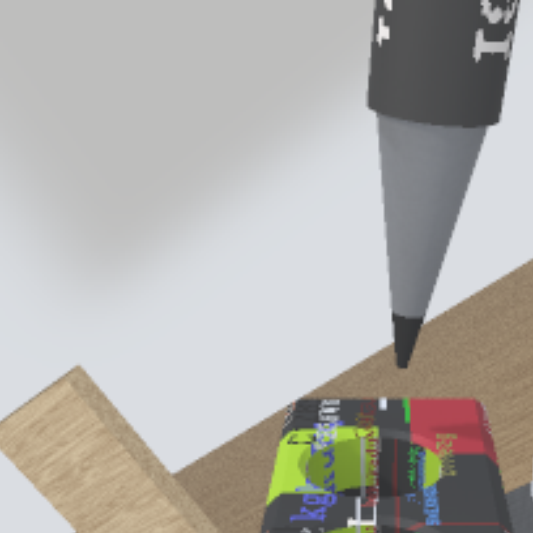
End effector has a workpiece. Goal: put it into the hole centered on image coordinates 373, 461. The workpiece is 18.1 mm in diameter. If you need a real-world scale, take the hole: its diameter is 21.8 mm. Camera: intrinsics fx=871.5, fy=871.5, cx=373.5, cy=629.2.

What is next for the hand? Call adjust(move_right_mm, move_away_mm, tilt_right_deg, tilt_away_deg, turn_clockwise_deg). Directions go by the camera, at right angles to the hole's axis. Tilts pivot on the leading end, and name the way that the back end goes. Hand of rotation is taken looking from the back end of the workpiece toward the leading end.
adjust(-4.4, -12.0, -6, 2, 0)
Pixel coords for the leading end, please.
[401, 366]
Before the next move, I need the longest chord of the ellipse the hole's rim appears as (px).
137 px
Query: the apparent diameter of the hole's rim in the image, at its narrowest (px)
63 px
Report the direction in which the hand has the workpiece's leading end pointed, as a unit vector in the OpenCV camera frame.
[-0.10, 0.76, 0.64]
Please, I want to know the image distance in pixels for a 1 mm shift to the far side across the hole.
2.9
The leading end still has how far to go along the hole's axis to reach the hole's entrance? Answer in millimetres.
11 mm
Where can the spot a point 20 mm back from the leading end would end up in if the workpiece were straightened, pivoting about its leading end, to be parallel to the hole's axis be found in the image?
[403, 234]
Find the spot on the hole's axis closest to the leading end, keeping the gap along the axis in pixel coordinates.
[373, 396]
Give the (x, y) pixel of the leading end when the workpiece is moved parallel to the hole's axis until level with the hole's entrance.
[401, 428]
